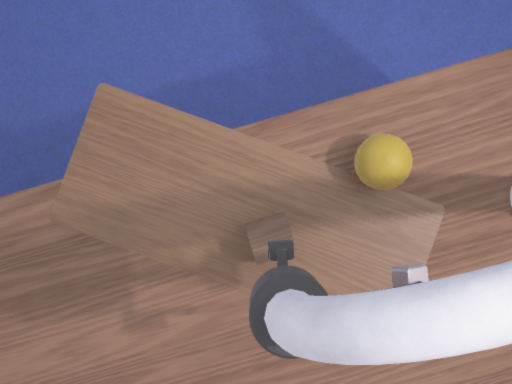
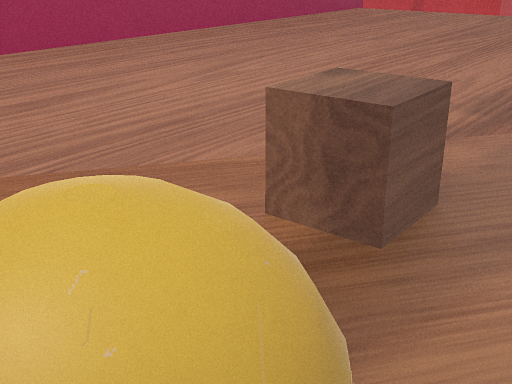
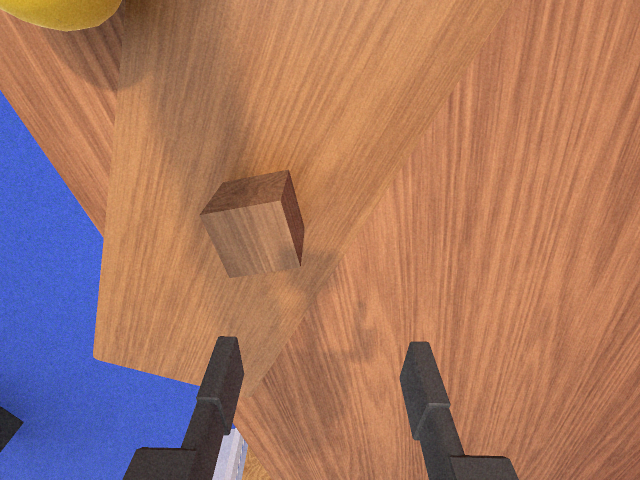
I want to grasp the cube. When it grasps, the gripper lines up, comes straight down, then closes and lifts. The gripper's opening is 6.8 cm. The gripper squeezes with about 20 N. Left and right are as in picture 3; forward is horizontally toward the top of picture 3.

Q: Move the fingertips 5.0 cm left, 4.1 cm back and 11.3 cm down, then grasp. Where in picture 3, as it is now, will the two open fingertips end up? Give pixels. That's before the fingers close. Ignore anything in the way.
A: (219, 264) and (303, 266)

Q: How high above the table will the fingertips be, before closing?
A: 3.4 cm

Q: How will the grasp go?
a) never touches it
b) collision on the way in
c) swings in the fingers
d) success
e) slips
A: e

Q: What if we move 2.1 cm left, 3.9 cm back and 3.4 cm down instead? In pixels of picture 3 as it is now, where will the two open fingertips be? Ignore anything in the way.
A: (228, 345) and (344, 348)

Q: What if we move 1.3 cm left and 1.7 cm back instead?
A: (218, 378) and (369, 382)

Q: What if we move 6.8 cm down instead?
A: (267, 258) and (379, 261)
